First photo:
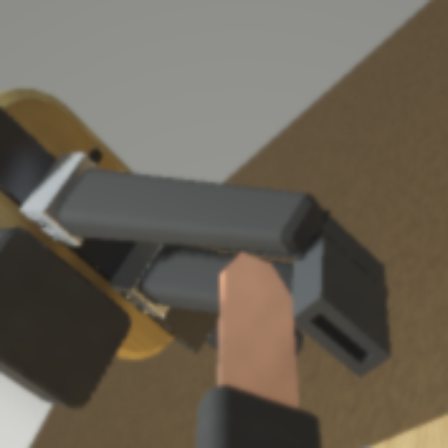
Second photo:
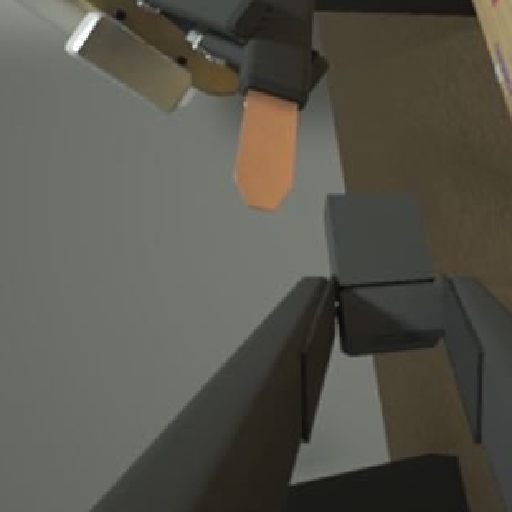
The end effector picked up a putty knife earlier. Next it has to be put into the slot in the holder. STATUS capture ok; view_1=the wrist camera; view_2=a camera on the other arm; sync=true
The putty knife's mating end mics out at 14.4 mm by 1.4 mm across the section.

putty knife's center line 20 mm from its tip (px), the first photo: [257, 329]
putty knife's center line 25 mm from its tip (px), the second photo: [268, 132]

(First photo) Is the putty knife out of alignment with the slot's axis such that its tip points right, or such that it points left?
left

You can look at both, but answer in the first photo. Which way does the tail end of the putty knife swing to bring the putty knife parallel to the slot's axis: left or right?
left
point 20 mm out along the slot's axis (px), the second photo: [356, 143]

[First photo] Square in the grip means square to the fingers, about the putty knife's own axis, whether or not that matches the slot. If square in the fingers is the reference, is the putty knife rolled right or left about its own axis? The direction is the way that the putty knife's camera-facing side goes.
right
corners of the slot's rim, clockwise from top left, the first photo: [309, 321], [320, 312], [372, 356], [361, 364]

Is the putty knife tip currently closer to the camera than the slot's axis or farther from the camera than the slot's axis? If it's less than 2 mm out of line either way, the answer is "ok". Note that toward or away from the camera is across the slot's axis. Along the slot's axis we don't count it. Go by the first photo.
closer

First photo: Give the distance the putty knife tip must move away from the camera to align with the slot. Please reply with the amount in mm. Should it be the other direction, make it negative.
19
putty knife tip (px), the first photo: [256, 259]
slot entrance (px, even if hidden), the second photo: [368, 203]
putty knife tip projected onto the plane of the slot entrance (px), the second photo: [260, 211]
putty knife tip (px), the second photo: [259, 208]
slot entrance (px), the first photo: [341, 339]

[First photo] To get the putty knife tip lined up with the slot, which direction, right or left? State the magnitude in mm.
18 mm right

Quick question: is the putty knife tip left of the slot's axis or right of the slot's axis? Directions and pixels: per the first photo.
left
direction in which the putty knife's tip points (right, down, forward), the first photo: [0.00, -0.73, 0.68]

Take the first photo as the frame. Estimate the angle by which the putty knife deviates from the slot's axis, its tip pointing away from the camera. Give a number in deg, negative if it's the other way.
-5
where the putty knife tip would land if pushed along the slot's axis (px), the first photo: [256, 257]
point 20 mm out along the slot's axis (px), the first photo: [341, 404]

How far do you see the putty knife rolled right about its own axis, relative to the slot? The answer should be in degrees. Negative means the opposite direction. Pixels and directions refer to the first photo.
-15

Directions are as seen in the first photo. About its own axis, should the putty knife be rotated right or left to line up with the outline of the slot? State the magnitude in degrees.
15° right

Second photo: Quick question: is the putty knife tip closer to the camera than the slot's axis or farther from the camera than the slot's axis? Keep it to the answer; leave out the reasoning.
closer
